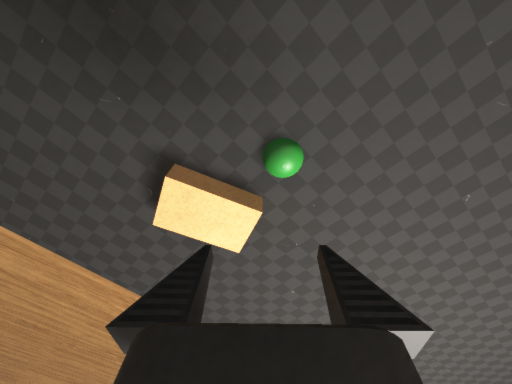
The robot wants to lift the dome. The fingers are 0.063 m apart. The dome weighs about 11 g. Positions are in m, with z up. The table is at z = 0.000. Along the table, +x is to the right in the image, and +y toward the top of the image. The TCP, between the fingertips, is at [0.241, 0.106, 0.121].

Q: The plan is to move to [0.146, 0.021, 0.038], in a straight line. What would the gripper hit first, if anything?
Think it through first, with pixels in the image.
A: Path of the gripper's tip: [264, 251] to [177, 247]
Height above the table: 0.121 m to 0.038 m
Nothing is in the way.
Answer: Nothing
